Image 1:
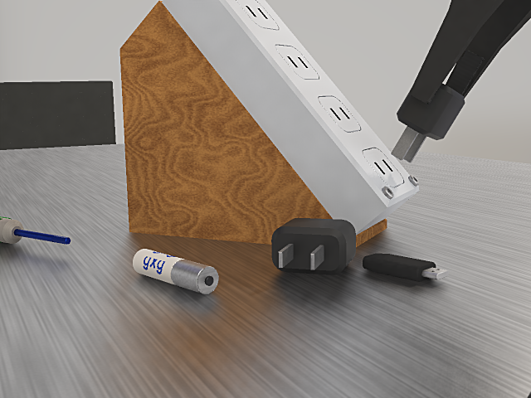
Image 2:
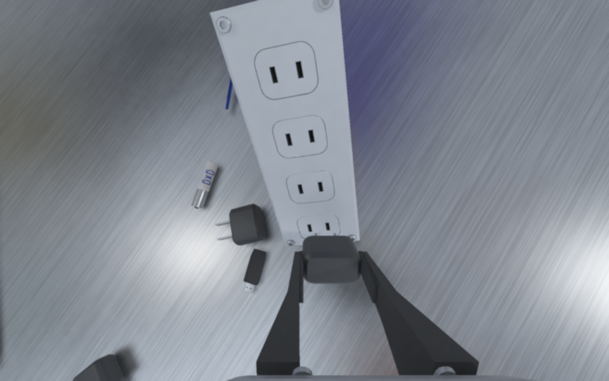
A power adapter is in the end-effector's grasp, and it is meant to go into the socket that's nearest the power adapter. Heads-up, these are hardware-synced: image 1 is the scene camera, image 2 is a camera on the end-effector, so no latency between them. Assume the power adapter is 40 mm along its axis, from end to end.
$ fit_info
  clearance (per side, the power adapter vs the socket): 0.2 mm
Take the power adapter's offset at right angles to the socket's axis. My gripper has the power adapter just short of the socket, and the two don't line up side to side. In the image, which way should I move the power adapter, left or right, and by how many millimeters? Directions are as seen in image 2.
Left, 4.4 mm

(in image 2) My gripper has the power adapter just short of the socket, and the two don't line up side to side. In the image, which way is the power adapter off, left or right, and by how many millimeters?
Right, 4.4 mm

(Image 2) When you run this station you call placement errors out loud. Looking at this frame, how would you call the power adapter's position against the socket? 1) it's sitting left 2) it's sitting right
2

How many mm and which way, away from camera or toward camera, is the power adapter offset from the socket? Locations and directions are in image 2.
1.3 mm away from the camera.

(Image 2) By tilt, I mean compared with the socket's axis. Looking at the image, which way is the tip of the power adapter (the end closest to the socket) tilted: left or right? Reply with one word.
left

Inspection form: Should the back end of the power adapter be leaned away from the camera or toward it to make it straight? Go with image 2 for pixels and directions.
The back end should be leaned 21° away from the camera.

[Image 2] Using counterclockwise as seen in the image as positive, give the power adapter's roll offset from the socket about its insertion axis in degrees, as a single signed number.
-10
